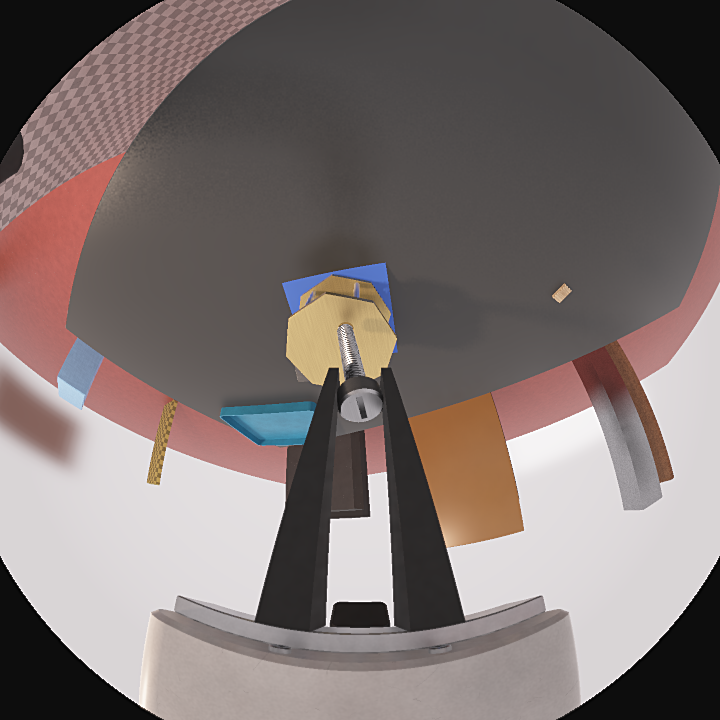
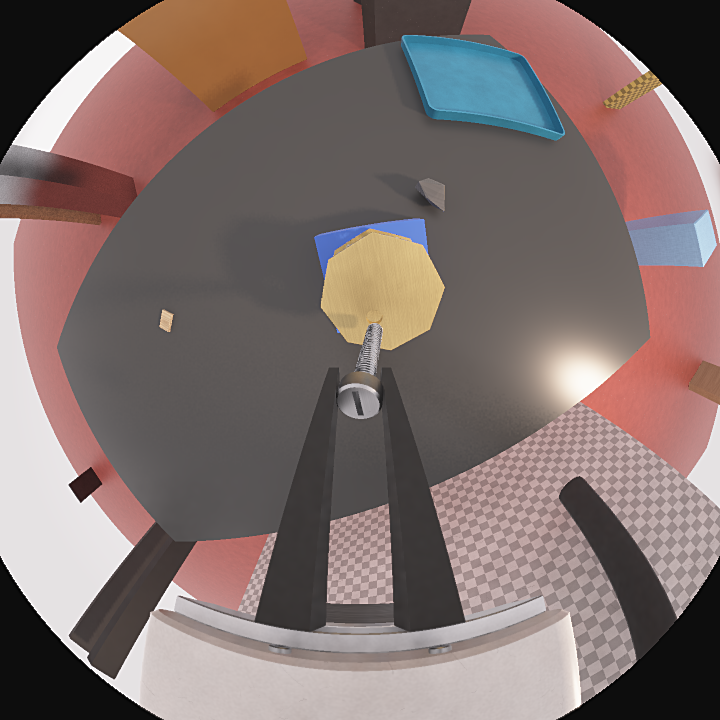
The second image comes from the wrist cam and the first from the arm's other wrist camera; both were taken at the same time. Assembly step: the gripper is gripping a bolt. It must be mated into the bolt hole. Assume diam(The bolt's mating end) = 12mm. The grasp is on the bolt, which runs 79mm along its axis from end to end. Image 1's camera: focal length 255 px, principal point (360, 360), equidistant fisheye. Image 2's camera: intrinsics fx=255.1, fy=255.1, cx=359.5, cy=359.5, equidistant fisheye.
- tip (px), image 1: (344, 330)
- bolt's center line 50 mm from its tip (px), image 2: (366, 369)
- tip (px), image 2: (375, 329)

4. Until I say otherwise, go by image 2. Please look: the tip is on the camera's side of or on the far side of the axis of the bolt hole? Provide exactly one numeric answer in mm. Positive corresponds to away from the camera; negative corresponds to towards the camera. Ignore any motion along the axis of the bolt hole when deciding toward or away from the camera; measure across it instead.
+4.9

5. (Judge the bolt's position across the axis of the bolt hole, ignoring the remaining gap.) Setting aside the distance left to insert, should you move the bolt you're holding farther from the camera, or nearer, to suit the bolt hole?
Nearer
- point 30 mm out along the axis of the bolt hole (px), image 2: (376, 335)
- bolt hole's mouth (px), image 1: (345, 329)
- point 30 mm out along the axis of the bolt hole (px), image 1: (343, 350)

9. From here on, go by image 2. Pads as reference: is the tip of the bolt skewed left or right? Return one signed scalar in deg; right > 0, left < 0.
+8.6
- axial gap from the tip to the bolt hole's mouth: 11.6 mm
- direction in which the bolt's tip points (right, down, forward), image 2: [0.15, -0.54, 0.83]
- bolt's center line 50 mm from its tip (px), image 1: (353, 371)
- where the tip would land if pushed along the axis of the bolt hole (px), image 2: (374, 323)
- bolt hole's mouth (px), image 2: (374, 317)
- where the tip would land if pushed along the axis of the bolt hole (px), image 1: (345, 323)

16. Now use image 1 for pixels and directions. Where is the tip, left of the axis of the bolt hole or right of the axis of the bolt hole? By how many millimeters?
left, 0.5 mm

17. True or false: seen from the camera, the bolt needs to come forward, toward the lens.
False

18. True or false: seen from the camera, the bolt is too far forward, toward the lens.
True
